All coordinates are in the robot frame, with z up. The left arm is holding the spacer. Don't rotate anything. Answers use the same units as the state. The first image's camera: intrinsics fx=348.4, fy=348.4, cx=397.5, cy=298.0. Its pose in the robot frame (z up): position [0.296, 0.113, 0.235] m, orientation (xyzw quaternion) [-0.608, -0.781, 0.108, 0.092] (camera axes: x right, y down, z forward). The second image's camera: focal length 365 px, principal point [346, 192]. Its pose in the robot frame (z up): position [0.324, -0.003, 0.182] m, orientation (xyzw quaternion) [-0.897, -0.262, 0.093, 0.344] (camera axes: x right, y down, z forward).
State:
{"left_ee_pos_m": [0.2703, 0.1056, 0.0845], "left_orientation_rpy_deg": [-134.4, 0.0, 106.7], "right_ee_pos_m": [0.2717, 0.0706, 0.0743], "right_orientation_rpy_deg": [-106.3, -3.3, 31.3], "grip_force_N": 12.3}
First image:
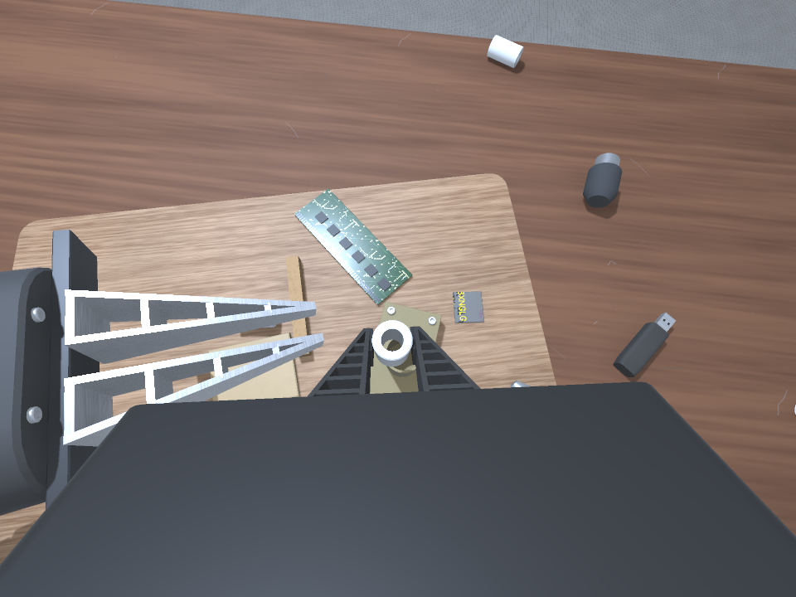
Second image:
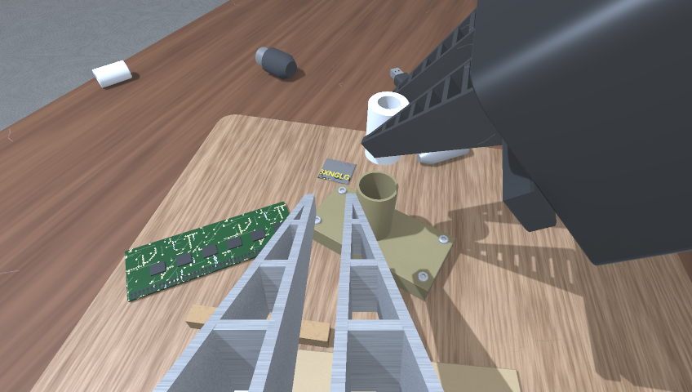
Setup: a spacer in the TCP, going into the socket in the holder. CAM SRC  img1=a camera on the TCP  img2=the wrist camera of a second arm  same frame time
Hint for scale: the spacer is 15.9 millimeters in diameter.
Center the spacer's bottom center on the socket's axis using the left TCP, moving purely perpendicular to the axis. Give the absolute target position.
[0.2669, 0.1110, 0.0845]
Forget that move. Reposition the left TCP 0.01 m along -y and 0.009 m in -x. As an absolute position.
[0.2613, 0.0956, 0.0845]
